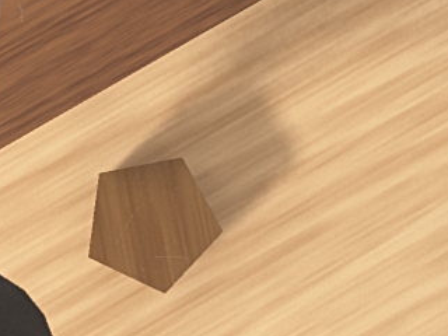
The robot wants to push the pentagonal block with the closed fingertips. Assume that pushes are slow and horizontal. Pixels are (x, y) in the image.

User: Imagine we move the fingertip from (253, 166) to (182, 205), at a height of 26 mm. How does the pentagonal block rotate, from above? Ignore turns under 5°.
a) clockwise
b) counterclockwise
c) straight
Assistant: c
